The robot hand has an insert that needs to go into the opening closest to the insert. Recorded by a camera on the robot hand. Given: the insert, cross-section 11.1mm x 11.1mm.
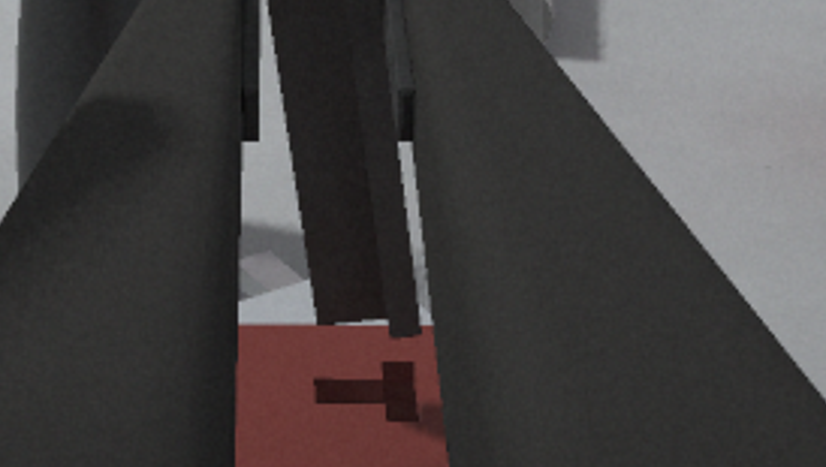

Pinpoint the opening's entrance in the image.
(366, 391)
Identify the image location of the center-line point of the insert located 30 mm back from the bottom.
(334, 75)
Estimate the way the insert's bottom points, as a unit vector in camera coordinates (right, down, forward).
[0.13, 0.91, 0.40]
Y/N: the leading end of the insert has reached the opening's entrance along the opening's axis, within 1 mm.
No
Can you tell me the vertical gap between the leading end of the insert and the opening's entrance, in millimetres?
9.9 mm
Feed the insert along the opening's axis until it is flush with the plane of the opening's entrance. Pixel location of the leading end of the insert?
(366, 391)
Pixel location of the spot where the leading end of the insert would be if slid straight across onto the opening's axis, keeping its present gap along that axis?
(367, 311)
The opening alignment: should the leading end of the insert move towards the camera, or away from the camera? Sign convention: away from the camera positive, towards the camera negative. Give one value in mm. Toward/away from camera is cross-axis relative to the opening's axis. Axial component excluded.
0.1
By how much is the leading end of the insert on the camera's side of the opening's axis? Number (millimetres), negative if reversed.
0.1
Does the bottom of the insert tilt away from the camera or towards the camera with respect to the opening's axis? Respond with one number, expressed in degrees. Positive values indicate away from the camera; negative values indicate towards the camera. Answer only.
7.7
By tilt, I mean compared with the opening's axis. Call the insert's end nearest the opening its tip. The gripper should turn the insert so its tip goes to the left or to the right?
So the tip goes to the left.
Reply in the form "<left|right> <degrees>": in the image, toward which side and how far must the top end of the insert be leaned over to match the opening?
right 7.3
